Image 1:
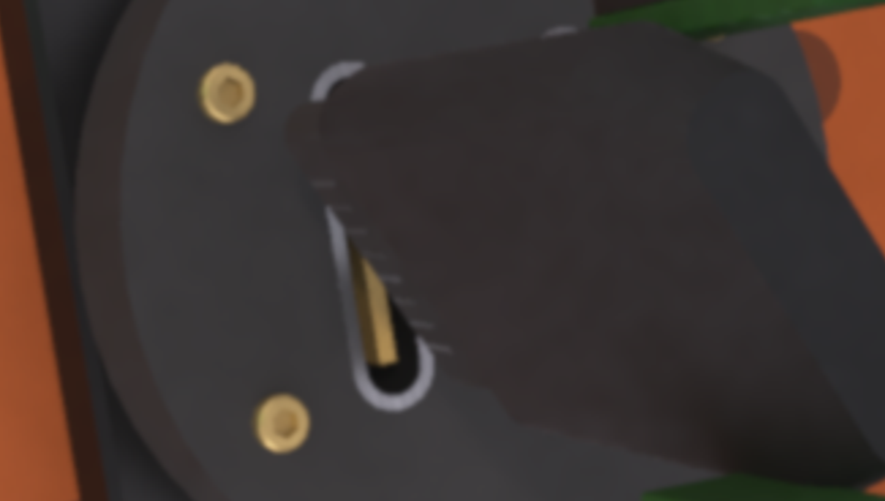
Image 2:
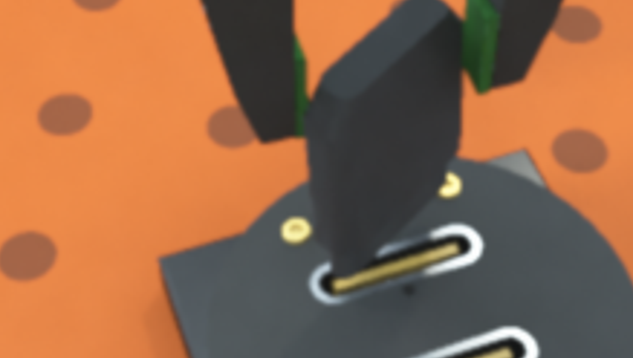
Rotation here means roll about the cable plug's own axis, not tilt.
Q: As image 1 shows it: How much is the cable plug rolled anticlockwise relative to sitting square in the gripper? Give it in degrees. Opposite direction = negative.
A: +31
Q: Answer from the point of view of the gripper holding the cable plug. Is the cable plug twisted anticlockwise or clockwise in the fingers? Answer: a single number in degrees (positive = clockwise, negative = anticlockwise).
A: -31
